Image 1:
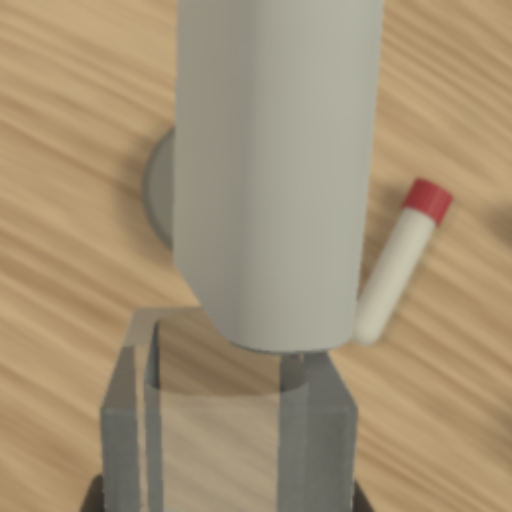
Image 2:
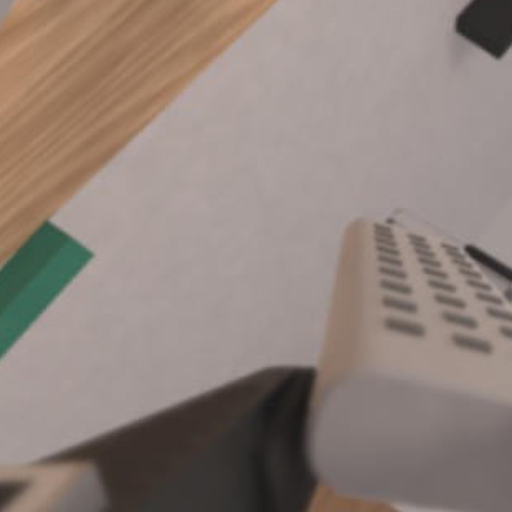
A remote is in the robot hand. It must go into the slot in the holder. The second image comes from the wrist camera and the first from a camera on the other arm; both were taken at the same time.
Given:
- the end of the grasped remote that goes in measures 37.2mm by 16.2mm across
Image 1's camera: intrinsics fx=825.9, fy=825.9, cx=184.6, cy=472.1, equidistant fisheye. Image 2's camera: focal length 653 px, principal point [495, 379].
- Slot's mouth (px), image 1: [222, 345]
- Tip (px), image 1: [254, 296]
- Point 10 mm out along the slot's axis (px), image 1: [222, 260]
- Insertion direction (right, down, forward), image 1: [0.02, 0.92, 0.40]
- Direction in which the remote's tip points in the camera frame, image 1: [-0.02, 0.84, 0.55]
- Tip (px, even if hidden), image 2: [404, 256]
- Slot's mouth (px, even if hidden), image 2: [435, 289]
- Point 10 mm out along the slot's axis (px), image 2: [432, 294]
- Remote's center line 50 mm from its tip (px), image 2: [418, 295]
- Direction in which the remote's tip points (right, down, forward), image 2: [-0.19, -0.35, 0.92]
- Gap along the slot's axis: 3.3 mm
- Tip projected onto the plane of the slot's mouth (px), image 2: [406, 255]
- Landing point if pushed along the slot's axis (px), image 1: [254, 321]
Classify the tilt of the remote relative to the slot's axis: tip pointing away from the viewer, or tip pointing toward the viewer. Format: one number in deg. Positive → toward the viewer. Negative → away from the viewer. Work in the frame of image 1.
-10
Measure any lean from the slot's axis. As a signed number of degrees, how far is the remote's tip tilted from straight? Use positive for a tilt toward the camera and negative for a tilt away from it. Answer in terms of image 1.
-10°
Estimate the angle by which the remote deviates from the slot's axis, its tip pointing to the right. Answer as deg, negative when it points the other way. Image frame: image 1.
-3
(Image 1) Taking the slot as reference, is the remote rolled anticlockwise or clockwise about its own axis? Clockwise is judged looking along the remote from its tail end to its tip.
Anticlockwise
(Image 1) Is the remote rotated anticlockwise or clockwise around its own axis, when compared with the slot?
Anticlockwise
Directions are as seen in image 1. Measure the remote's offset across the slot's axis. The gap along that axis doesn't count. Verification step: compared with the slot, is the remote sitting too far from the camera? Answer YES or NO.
YES
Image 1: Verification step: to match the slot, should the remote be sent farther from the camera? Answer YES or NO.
NO
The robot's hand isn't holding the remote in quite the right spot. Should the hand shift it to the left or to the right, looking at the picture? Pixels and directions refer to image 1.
It should shift it to the left.
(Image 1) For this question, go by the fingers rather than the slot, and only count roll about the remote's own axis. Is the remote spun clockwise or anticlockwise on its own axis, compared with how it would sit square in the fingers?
Clockwise
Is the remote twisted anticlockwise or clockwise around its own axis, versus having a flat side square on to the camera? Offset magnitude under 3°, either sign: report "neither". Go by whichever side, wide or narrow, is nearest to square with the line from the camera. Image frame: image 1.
Anticlockwise
